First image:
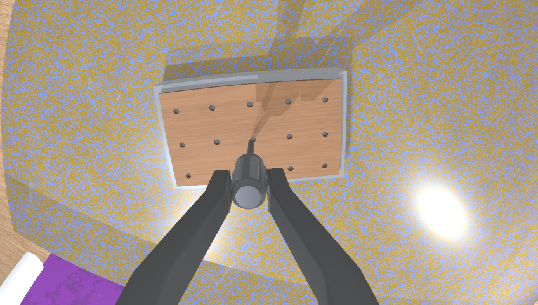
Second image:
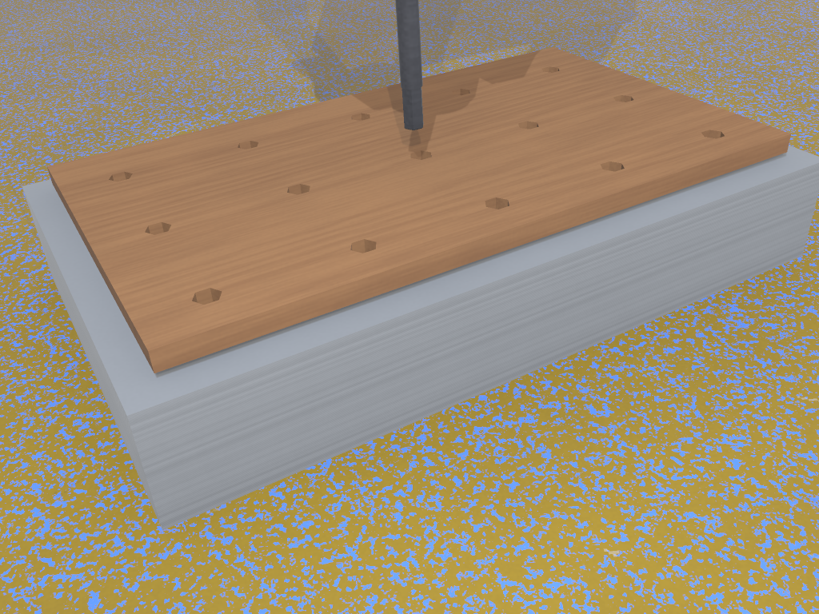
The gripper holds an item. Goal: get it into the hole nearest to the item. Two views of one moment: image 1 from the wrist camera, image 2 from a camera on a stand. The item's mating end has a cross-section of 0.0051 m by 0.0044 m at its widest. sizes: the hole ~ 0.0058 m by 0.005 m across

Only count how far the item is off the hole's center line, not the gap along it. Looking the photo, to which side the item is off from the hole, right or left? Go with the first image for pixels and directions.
Left
